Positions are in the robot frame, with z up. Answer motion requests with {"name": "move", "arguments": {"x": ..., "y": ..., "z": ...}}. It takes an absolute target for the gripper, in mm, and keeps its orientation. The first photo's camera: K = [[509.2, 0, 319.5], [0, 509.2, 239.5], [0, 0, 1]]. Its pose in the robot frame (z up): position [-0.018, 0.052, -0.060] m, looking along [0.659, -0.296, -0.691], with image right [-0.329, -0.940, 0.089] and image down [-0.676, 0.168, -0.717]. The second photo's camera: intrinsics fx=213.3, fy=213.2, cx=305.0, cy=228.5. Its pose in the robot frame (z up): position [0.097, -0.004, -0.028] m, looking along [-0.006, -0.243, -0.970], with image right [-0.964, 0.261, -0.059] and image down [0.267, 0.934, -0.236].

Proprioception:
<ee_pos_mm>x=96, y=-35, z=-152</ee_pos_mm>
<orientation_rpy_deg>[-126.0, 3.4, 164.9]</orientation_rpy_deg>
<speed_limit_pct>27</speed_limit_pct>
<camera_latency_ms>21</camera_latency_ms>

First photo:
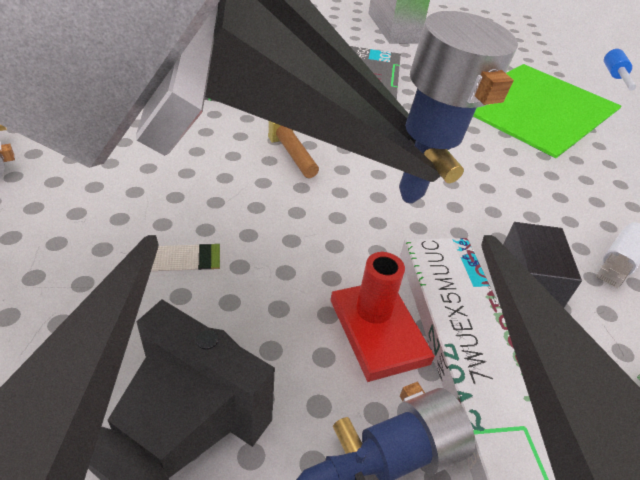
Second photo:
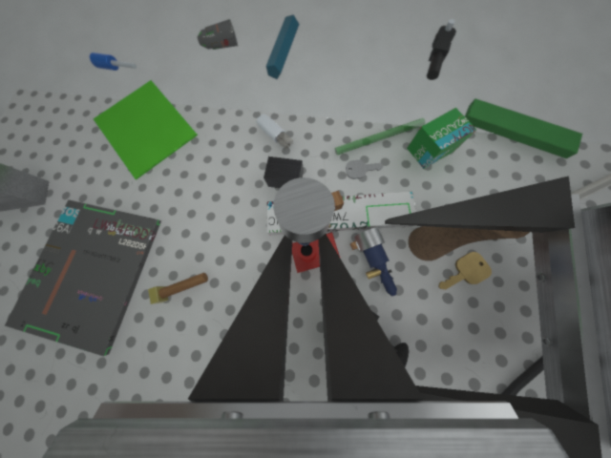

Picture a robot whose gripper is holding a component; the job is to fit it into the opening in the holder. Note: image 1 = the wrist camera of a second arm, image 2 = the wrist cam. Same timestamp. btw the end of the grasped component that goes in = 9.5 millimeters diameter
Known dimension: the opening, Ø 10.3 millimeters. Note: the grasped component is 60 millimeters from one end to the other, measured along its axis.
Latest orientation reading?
[-126.0, 3.4, 164.9]
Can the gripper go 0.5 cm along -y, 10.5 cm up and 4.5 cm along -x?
{"name": "move", "arguments": {"x": 51, "y": -40, "z": -47}}
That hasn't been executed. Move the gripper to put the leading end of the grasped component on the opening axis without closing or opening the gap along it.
{"name": "move", "arguments": {"x": 97, "y": -33, "z": -152}}
